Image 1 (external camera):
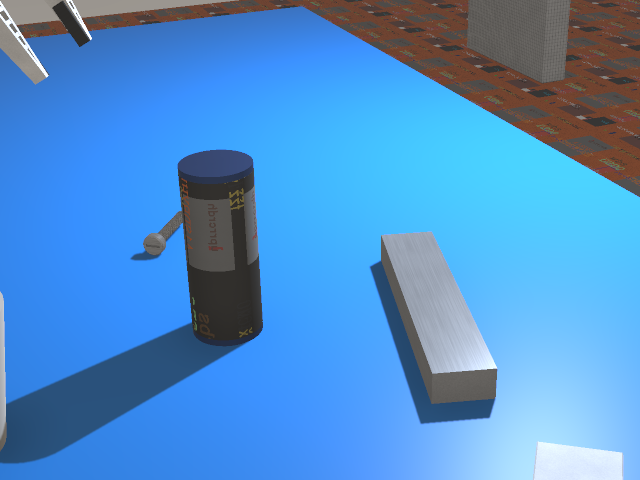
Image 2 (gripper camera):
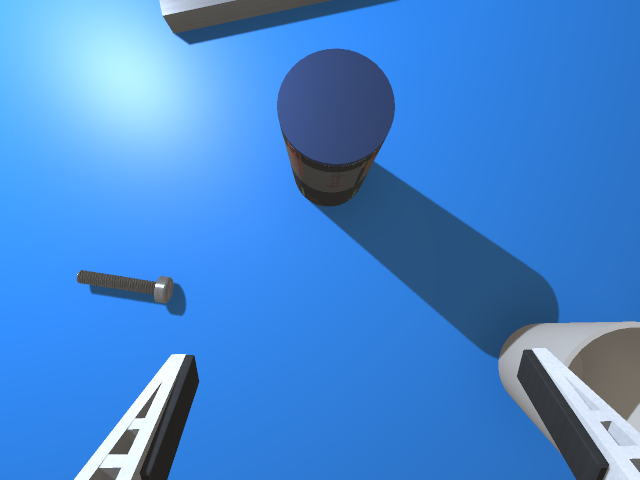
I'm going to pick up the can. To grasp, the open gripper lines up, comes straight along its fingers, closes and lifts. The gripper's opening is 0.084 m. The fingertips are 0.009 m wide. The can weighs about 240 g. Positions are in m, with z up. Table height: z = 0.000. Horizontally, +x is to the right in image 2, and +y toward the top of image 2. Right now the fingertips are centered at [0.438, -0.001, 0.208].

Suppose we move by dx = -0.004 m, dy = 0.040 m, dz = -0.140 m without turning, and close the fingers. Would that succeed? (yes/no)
no

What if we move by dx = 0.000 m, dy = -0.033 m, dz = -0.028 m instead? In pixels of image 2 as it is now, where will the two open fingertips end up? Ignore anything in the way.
[220, 451] and [481, 446]

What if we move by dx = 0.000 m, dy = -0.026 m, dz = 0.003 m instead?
[192, 476] and [527, 471]
